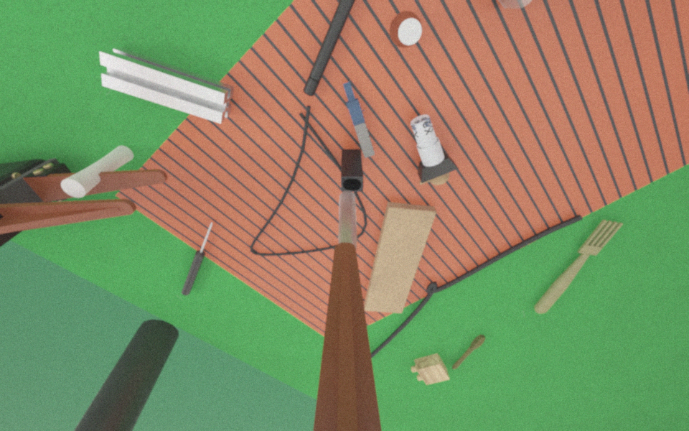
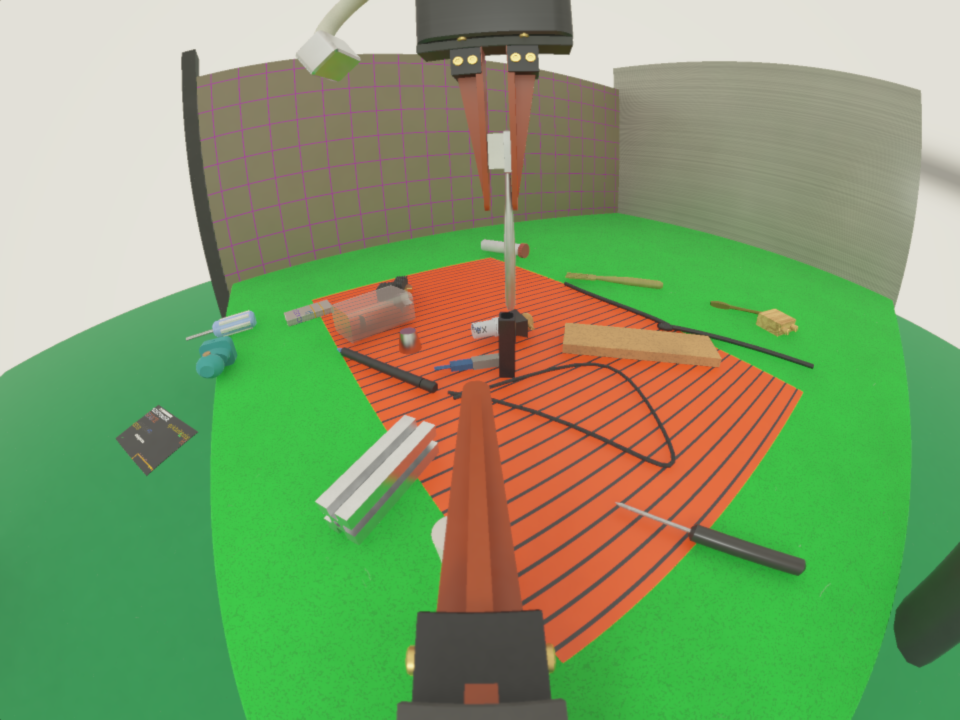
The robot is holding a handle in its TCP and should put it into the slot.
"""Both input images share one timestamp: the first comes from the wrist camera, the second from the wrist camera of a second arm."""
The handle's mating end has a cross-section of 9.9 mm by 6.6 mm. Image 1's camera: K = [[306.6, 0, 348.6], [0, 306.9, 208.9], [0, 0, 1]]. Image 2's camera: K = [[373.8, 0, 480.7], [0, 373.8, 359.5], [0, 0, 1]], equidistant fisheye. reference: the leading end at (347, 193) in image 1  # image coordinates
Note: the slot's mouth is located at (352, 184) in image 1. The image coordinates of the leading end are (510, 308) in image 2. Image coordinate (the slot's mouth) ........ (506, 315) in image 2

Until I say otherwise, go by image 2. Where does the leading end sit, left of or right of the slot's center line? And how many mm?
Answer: Right, 2.4 mm
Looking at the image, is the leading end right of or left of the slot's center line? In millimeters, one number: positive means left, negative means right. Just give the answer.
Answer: -2.4
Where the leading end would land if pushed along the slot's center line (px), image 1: (347, 188)
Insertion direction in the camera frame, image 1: [-0.01, -0.56, 0.83]
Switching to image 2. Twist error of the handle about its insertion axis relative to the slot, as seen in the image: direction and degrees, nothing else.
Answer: counterclockwise 6.1°
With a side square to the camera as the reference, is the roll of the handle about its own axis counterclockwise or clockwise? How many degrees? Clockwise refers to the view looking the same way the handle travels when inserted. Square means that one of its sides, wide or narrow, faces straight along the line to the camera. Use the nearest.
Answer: Hard to tell from this view: somewhere between 7.0° clockwise and 25.0° counterclockwise. A closer look or another angle would help.
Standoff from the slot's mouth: 6.3 mm
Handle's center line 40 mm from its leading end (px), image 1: (347, 232)
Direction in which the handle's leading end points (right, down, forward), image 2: [0.04, 0.87, 0.50]
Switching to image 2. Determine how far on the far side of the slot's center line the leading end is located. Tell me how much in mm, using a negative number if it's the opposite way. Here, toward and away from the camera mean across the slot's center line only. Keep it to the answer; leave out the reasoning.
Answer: -3.4
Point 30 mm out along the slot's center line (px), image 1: (353, 210)
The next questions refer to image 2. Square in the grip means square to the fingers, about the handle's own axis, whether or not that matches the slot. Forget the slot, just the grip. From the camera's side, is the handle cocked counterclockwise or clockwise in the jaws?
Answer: counterclockwise
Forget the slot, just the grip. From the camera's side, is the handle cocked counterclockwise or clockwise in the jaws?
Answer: counterclockwise
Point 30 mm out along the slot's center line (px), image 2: (506, 272)
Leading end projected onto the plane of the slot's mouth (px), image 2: (510, 317)
